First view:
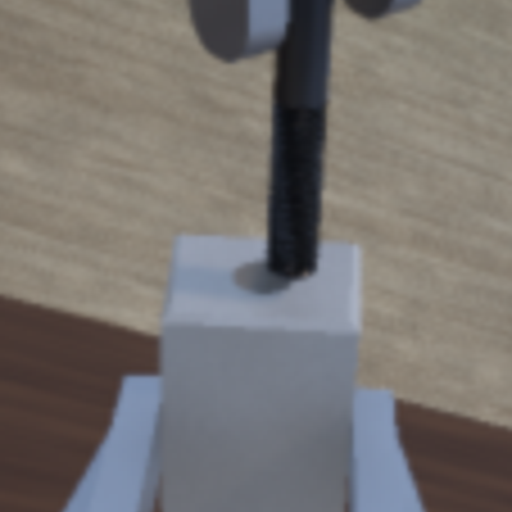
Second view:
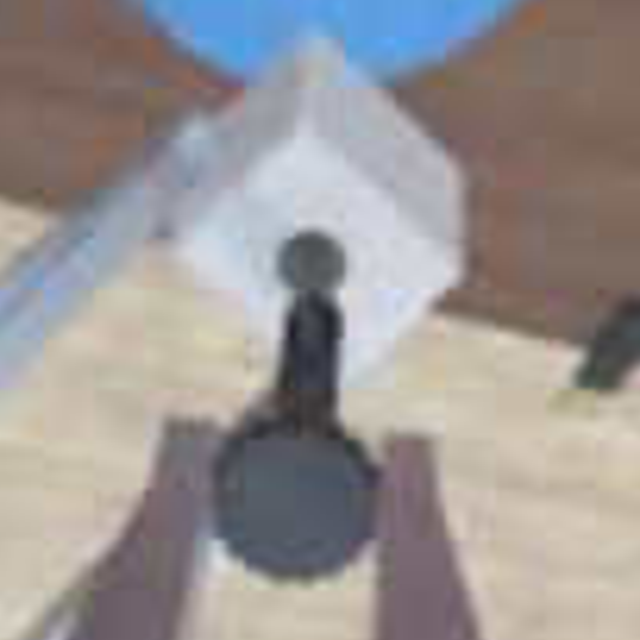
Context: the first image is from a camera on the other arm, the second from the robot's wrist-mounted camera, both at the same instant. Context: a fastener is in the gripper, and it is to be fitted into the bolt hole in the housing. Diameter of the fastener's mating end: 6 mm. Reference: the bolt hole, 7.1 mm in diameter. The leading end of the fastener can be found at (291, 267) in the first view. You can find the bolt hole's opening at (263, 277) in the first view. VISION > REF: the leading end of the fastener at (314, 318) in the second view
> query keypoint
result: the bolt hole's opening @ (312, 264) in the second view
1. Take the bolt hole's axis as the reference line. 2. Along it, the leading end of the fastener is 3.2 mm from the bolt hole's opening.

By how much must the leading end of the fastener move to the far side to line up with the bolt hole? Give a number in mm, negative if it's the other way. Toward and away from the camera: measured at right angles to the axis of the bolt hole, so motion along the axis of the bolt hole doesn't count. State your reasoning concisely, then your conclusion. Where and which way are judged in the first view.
The first view: leading end at (291, 267), bolt hole at (263, 277)
The second view: leading end at (314, 318), bolt hole at (312, 264)
Let g be the gap along the axis, d the offset away from the first view's camera, and s the offset to the right in the first view
s ≈ 3.2 mm
In the first view it looks 1.2 mm out along the axis: 0.85 g + 0.53 d - 0.01 s = 1.2
In the second view it looks 5.1 mm out along the axis: 0.38 g - 0.74 d + 0.55 s = 5.1
Solving: g = 3.2 mm, d = -2.9 mm
Final answer: 2.9
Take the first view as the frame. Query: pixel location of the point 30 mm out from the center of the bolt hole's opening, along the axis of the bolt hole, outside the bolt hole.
(272, 26)
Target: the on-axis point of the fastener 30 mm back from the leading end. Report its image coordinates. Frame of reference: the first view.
(304, 8)
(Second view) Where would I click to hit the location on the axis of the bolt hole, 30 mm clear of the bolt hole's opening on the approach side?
(296, 399)
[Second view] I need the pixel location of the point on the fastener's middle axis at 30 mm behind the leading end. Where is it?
(299, 461)
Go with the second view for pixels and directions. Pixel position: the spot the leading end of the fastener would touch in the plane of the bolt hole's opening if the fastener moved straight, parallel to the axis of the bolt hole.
(315, 305)
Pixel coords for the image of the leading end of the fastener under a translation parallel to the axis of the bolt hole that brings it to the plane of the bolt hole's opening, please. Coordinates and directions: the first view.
(290, 291)
